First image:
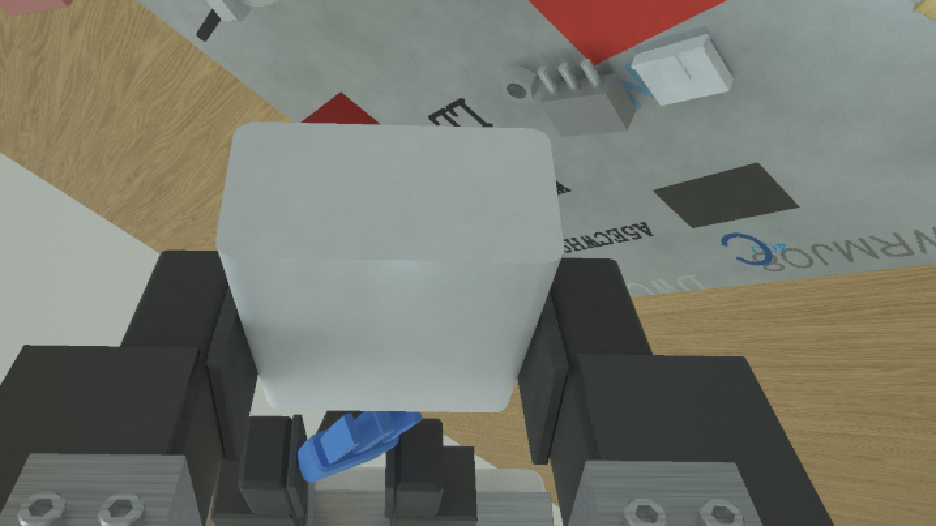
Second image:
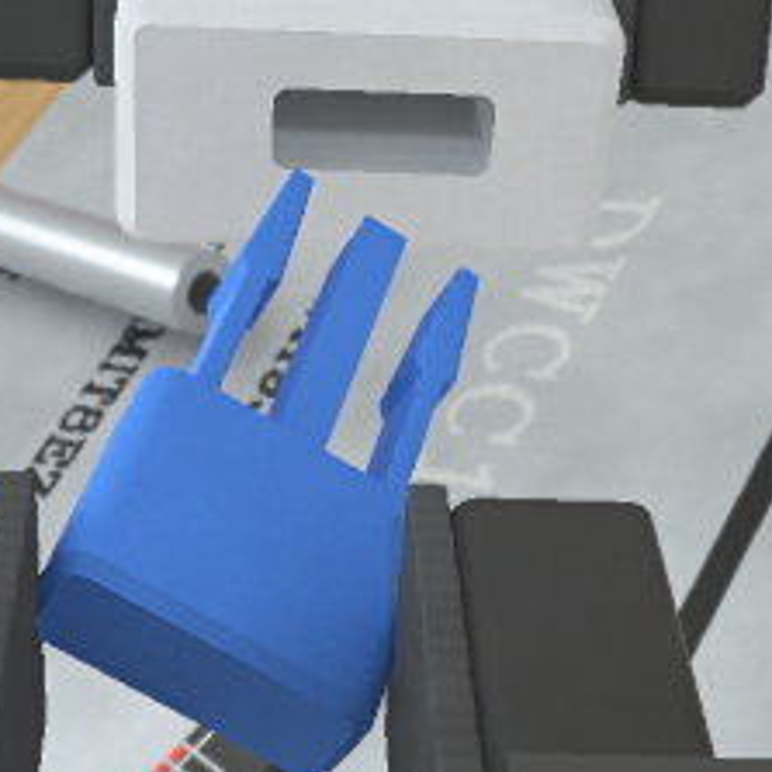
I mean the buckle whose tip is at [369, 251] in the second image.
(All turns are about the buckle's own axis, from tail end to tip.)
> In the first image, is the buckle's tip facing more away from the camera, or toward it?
Toward

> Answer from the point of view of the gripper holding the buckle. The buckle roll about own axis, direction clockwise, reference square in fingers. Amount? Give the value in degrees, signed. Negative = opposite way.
23

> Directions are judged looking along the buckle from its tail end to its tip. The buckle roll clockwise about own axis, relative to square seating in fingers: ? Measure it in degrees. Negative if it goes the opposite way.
23

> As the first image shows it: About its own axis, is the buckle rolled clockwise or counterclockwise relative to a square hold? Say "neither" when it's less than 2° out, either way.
Counterclockwise

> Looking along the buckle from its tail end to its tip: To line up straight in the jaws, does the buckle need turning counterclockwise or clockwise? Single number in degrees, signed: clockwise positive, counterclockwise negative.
-23
